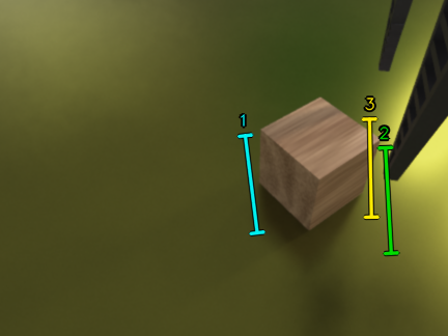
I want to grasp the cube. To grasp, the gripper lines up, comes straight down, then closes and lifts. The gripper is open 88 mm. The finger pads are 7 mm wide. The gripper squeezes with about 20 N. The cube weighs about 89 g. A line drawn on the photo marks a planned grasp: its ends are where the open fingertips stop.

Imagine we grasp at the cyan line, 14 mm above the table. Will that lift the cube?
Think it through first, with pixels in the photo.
Open fingertips: [245, 135] and [257, 232]
Way in: clear.
Between the pads: nothing. They close 4 mm to the side of it.
Answer: No
